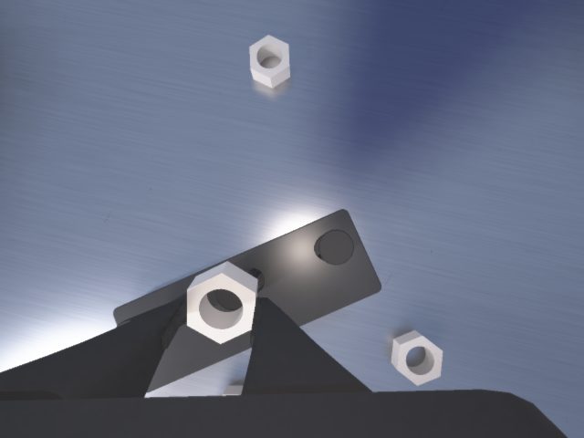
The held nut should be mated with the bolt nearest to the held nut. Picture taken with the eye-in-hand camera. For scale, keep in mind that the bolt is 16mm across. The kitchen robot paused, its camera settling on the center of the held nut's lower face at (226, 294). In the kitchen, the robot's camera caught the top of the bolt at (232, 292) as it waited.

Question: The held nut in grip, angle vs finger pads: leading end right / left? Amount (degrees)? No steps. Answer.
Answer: 0.0°

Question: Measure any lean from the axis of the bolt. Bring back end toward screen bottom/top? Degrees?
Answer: Toward screen top, 17.4°

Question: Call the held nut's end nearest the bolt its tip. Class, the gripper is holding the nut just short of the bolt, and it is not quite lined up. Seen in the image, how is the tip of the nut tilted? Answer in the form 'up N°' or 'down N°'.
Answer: up 17.4°

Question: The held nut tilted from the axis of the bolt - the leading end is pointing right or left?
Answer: Left

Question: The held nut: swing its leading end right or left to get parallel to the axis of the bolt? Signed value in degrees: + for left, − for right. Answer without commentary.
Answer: -4.0

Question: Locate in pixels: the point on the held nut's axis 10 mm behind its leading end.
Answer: (222, 305)

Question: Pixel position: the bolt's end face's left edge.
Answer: (216, 292)

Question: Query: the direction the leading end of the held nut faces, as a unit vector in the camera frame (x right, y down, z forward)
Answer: [-0.03, -0.23, 0.97]

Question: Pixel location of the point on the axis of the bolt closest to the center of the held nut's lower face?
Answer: (230, 293)

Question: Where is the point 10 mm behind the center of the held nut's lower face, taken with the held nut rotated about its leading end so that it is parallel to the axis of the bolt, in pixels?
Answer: (220, 297)

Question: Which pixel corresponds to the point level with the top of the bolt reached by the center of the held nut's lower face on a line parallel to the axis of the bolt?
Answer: (229, 292)

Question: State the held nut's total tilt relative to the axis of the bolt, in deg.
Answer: 17.8°
